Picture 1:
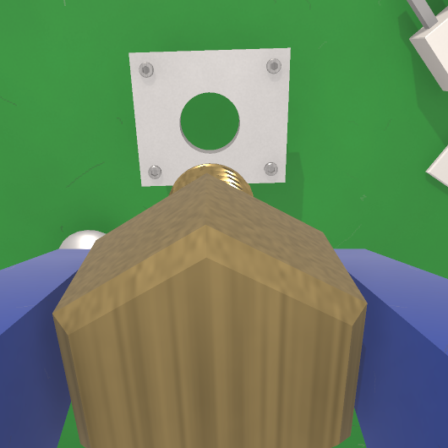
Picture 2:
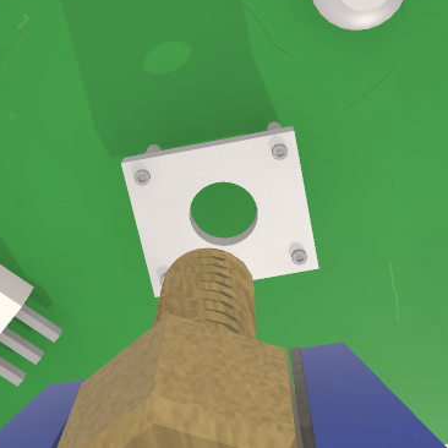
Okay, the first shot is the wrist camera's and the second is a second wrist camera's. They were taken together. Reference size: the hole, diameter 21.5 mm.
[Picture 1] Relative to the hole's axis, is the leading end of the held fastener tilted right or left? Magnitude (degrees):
Left, 0.3 degrees
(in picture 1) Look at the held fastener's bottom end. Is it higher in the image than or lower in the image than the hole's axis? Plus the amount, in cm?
Lower, 0.85 cm
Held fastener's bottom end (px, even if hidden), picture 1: (210, 203)
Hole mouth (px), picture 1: (209, 123)
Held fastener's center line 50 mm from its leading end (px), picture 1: (212, 348)
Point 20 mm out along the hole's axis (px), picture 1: (209, 134)
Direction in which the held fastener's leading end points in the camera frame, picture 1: [-0.01, -0.38, 0.93]
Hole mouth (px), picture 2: (223, 214)
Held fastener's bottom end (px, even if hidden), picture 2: (208, 287)
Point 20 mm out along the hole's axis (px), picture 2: (221, 242)
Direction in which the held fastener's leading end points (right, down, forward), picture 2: [0.01, -0.24, 0.97]
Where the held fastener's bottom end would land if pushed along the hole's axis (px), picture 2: (217, 189)
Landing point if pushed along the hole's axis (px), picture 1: (211, 147)
